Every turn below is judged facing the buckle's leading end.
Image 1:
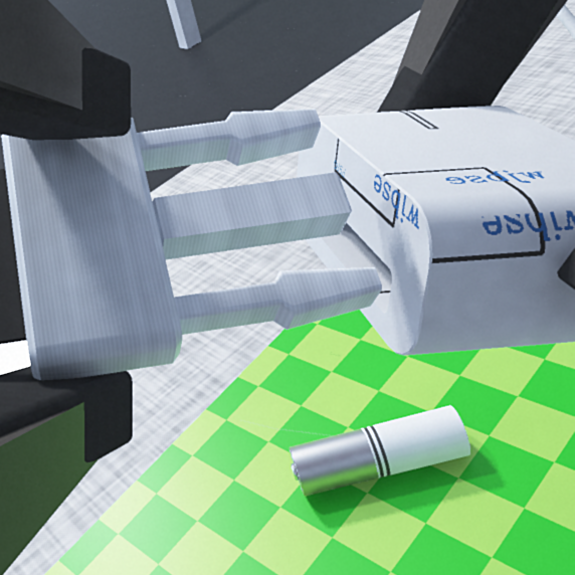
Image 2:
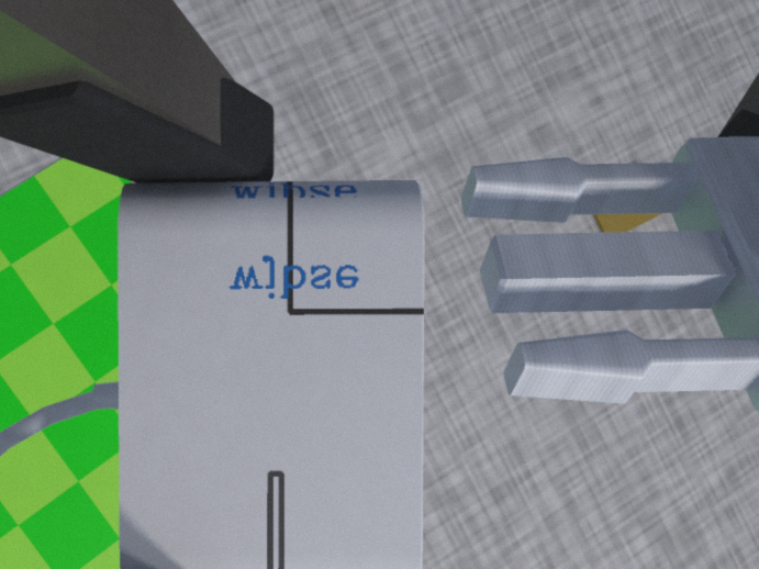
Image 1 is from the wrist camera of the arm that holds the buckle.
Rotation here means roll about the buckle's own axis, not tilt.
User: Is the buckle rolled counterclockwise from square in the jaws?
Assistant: no
